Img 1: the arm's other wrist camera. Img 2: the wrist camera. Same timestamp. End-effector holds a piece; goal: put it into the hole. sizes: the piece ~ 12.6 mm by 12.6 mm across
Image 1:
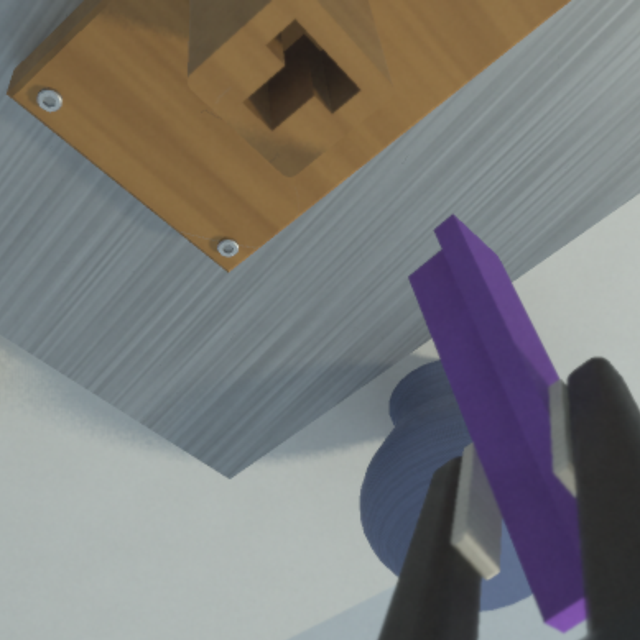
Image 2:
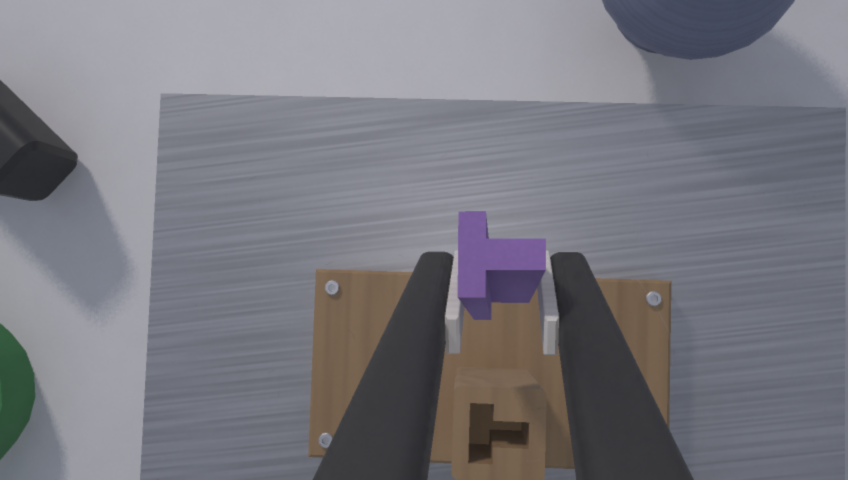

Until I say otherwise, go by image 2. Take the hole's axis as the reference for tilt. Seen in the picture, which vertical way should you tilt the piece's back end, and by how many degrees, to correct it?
Down, 6°
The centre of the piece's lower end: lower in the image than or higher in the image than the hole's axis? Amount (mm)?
34 mm higher
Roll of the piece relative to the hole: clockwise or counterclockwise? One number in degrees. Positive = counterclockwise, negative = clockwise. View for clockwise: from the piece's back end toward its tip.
1
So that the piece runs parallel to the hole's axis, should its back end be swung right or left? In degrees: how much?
3° right
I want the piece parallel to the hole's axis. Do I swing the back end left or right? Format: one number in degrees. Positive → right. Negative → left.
3
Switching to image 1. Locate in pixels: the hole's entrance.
(292, 86)
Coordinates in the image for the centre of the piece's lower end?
(446, 260)
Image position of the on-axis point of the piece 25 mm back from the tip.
(492, 365)
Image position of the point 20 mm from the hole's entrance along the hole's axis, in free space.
(301, 155)
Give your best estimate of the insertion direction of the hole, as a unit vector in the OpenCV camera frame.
[-0.15, -0.68, 0.72]
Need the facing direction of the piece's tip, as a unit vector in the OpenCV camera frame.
[-0.25, -0.69, 0.67]
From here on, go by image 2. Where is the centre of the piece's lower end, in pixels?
(501, 292)
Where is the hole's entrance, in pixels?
(498, 434)
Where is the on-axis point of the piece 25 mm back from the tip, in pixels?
(501, 282)
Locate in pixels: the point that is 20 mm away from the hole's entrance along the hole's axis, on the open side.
(503, 453)
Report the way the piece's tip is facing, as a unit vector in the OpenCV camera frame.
[0.10, 0.16, 0.98]
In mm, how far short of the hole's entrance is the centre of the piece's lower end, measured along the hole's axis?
10 mm
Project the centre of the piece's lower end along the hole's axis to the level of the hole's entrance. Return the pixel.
(499, 292)
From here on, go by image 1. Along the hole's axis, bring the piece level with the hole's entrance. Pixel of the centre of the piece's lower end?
(436, 225)
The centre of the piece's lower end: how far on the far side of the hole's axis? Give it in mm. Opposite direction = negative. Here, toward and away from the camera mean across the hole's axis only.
29
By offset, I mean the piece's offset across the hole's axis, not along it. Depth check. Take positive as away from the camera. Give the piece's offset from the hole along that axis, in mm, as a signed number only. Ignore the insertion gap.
+29
